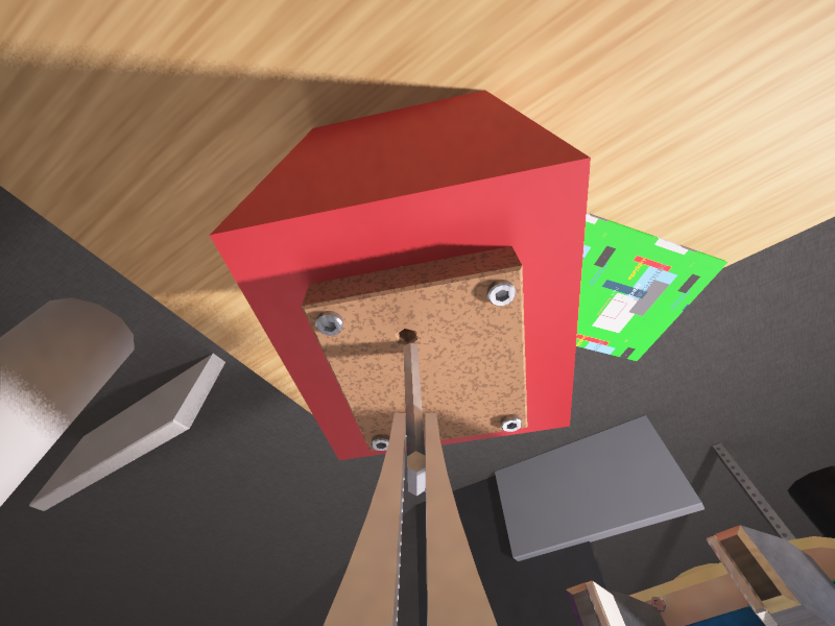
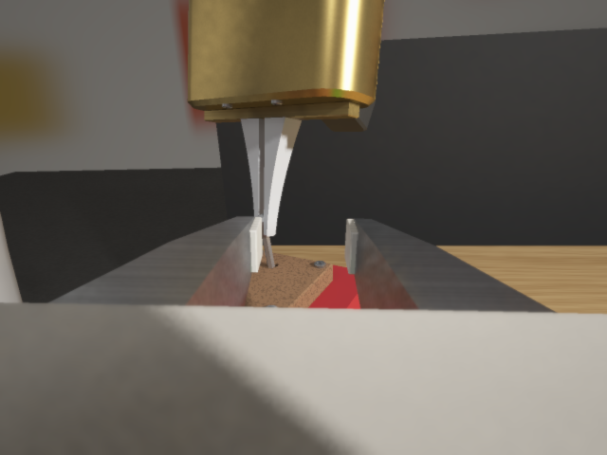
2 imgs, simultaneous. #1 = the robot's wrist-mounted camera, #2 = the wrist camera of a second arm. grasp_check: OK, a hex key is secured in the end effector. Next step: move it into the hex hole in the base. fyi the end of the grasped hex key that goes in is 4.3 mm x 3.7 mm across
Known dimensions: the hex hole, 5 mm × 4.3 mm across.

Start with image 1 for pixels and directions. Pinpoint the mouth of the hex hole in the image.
(406, 337)

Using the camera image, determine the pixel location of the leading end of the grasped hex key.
(410, 347)

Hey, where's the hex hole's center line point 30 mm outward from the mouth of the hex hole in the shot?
(407, 439)

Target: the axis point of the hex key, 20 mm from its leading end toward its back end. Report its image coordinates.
(414, 417)

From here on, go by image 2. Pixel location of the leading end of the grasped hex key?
(271, 266)

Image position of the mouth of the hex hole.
(274, 264)

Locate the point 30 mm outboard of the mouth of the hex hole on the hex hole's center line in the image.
(270, 215)

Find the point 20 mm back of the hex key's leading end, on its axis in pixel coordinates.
(265, 235)

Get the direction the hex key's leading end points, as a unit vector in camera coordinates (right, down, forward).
[0.12, 0.88, 0.47]

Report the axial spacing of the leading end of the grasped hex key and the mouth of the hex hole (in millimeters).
0.4

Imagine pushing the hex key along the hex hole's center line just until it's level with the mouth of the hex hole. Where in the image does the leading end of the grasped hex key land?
(271, 267)

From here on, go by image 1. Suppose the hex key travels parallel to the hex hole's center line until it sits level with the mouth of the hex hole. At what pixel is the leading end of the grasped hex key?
(410, 346)

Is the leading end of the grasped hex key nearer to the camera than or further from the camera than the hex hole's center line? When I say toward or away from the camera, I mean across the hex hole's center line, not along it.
Further

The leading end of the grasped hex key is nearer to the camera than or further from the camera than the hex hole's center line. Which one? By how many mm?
3.2 mm further

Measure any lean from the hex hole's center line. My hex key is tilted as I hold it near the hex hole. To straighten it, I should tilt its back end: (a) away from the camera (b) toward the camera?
b

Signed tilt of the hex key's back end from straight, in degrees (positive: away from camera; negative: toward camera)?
+8.6°

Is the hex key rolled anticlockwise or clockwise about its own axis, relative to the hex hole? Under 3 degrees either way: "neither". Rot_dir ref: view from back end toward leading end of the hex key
Clockwise

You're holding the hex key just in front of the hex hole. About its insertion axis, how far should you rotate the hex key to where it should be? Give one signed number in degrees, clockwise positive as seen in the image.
-11.0°

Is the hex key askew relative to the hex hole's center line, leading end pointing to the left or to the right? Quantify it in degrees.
1.1 degrees left

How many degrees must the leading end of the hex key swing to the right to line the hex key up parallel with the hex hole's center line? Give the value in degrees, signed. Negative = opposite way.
1.1

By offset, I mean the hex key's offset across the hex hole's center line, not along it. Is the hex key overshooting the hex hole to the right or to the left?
right

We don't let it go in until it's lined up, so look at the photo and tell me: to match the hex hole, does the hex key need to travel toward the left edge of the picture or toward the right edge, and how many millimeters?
Toward the left edge, 1.0 mm
